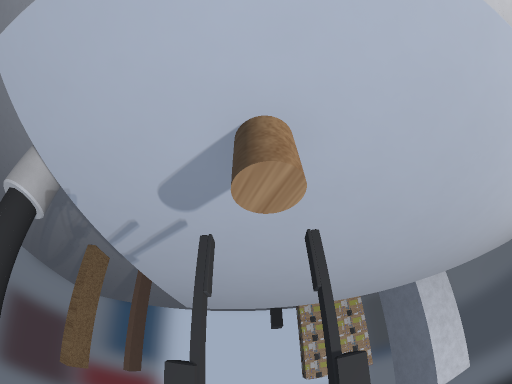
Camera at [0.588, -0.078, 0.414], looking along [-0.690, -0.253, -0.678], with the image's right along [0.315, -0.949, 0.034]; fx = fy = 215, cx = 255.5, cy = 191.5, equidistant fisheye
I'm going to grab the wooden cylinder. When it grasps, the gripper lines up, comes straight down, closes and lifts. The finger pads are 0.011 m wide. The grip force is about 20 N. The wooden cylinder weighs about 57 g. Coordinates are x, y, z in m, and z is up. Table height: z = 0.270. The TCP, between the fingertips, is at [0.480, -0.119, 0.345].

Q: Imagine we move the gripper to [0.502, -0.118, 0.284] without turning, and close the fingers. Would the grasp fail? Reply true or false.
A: false

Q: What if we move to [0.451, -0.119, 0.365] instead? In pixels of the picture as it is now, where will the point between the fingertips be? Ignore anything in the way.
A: [246, 282]

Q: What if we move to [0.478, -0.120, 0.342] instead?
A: [259, 233]

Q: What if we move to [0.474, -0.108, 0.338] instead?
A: [239, 229]

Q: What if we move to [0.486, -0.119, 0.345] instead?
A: [262, 231]
